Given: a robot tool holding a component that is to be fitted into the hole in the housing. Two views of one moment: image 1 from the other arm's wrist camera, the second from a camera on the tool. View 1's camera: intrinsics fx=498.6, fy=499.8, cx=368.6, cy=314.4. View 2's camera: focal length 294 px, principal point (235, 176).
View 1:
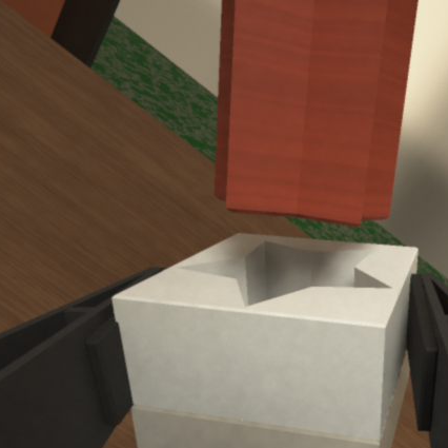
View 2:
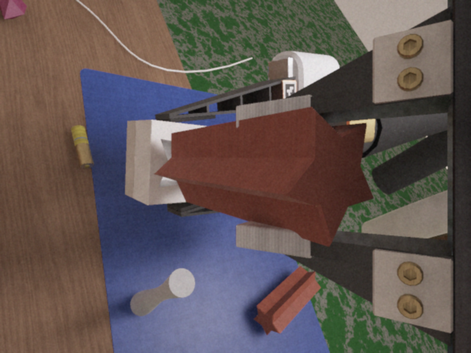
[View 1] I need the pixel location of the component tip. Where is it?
(300, 212)
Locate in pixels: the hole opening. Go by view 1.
(292, 267)
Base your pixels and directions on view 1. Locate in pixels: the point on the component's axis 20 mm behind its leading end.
(309, 109)
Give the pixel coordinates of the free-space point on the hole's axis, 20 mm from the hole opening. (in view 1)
(289, 165)
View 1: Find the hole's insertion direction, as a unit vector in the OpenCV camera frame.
[-0.03, 0.92, 0.38]
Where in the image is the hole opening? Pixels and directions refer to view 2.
(188, 163)
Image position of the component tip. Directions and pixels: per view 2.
(188, 165)
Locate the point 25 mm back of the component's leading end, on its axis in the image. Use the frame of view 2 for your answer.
(209, 166)
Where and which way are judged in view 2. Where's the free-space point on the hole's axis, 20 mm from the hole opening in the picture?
(207, 167)
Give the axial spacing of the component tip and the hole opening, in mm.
10.0 mm
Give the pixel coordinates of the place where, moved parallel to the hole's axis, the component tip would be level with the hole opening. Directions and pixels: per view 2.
(179, 163)
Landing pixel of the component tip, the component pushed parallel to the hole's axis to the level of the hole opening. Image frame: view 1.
(301, 259)
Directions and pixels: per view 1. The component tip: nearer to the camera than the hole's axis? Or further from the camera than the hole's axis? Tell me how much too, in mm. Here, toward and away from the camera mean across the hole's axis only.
Further, 5.8 mm
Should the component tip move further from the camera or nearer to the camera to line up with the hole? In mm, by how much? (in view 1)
Nearer, 5.8 mm
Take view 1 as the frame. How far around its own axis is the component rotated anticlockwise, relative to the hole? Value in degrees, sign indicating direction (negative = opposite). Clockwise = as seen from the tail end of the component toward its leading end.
-22
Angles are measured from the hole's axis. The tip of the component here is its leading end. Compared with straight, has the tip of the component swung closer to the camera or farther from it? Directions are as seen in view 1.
closer
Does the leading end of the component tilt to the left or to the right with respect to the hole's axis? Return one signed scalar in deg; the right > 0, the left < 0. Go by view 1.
-6
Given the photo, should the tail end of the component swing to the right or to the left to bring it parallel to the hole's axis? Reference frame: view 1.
Left
